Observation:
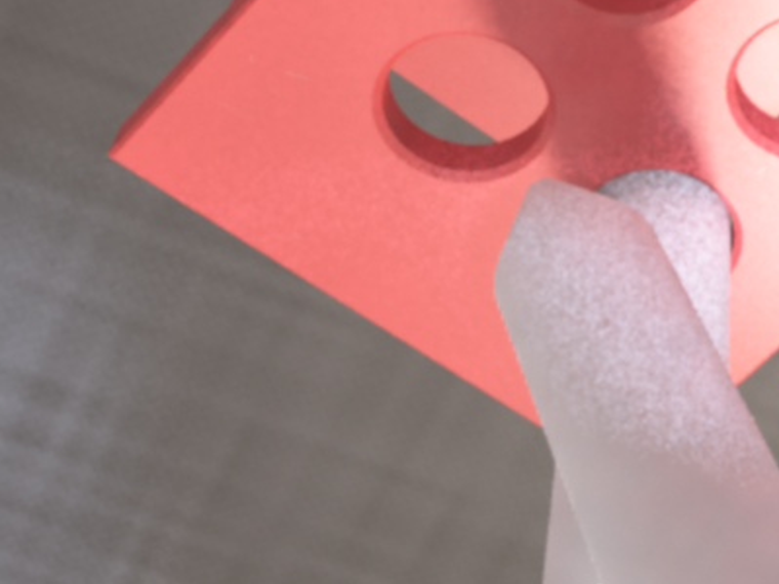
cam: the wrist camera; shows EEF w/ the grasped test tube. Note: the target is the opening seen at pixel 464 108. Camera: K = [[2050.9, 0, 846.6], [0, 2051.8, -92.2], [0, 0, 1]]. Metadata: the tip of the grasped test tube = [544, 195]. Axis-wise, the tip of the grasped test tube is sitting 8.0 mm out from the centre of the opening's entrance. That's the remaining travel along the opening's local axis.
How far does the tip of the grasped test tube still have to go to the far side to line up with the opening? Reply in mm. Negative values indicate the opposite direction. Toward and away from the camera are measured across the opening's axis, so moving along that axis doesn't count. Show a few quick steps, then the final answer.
Tip at [544, 195], opening at [464, 108]
Gap along the axis ≈ 8.0 mm
Pushed straight in, it lands at [552, 135]
Its miss has a component of 12.6 px to the far side
Scale that way ≈ 10.37 px/mm
Offset = 12.6 / 10.37 = 1.2 mm
=> -1.2

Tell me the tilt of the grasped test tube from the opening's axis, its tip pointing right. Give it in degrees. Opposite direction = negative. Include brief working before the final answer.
Tip at [544, 195]
30 mm back along its center line: [648, 428]
If it were straight, that would be at [505, 477]
The difference has a component of 131.8 px right
At about 15.67 px/mm, that's 131.8 / 15.67 = 8.4 mm
Its rear end leans asin(8.4 / 30) = 16° that way, so its tip points left
=> -16

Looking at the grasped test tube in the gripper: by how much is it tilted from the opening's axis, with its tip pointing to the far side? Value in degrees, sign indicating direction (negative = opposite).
+9
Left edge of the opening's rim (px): [380, 96]
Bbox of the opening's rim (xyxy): [380, 38, 547, 176]
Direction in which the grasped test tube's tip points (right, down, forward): [-0.35, -0.38, 0.86]
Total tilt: 18°
